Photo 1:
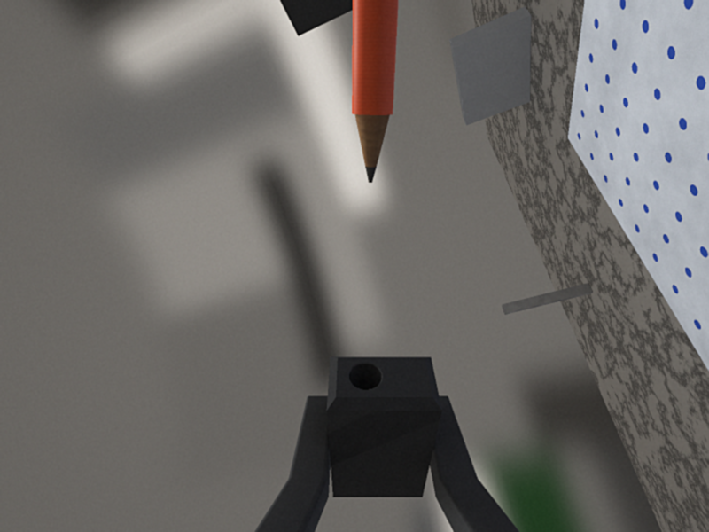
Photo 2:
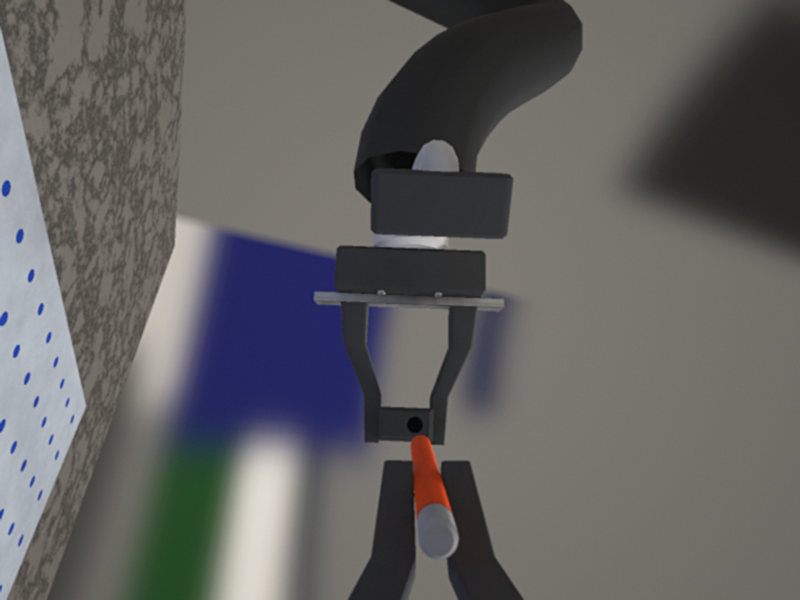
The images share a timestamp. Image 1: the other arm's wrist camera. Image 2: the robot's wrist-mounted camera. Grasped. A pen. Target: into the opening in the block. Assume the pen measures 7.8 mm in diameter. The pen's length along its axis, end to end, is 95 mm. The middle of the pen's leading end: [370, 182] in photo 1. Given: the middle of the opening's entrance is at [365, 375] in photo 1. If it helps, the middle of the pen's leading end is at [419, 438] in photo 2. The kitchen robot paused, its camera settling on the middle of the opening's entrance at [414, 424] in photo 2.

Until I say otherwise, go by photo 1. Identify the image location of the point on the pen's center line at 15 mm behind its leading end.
[372, 102]
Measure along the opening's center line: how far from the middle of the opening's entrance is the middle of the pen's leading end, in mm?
51 mm
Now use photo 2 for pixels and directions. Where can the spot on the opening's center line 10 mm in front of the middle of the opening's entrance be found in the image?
[415, 423]
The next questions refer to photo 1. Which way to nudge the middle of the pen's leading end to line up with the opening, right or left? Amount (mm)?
0 mm
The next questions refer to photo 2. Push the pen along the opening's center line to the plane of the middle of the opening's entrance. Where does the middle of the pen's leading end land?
[413, 440]
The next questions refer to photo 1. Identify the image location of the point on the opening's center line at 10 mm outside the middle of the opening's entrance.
[366, 349]
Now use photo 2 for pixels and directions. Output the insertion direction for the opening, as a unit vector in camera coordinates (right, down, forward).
[-0.01, 0.32, 0.95]
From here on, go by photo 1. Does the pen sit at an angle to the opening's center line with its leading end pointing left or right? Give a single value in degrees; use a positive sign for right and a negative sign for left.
-0.2
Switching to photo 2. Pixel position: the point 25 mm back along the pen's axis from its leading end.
[422, 453]
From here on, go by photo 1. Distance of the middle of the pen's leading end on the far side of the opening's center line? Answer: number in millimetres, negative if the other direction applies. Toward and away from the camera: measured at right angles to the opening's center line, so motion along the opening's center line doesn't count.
8
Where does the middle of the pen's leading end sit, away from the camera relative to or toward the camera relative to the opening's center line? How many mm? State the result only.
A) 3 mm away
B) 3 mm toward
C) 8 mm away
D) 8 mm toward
C
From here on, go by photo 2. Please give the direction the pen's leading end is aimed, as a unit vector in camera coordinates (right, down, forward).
[0.01, 0.11, 0.99]
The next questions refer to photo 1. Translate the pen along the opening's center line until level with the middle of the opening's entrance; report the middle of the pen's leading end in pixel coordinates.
[366, 352]
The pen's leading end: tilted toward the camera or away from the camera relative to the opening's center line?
Toward
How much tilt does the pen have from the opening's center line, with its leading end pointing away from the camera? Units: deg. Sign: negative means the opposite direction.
-12.2
